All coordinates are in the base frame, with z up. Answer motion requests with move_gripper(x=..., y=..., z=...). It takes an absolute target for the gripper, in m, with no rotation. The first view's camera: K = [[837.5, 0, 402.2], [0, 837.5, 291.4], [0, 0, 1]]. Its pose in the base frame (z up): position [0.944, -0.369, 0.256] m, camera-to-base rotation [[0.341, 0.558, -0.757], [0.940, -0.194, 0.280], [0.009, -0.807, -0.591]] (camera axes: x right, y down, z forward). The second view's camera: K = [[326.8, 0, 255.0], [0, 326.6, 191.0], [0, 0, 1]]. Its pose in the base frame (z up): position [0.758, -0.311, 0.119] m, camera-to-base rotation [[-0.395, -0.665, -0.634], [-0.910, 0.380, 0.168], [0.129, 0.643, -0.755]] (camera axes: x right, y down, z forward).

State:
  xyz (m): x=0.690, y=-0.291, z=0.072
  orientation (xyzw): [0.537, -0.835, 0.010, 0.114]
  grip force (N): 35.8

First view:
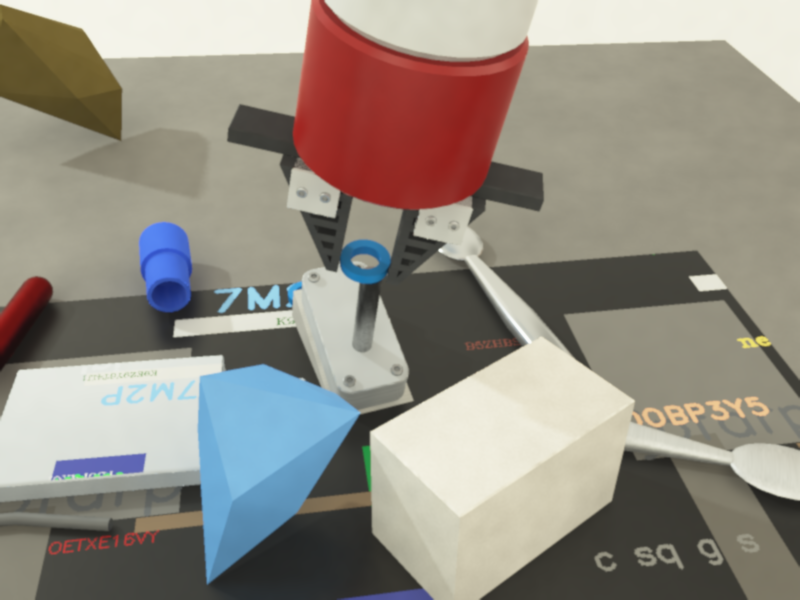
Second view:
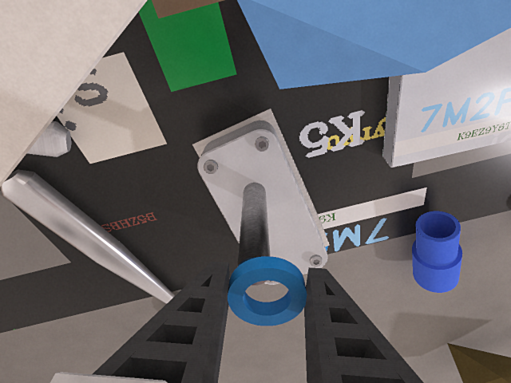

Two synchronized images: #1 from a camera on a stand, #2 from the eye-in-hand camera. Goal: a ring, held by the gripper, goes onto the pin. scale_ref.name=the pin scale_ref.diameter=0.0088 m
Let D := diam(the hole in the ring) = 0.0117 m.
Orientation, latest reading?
[0.537, -0.835, 0.010, 0.114]
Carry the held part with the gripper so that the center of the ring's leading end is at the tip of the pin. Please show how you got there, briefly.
Now at x=0.690, y=-0.291, z=0.072
Move by x=0.004, y=0.001, z=-0.002
x: 0.690 + 0.004 = 0.694
y: -0.291 + 0.001 = -0.290
z: 0.072 - 0.002 = 0.070
Answer: move_gripper(x=0.694, y=-0.290, z=0.070)
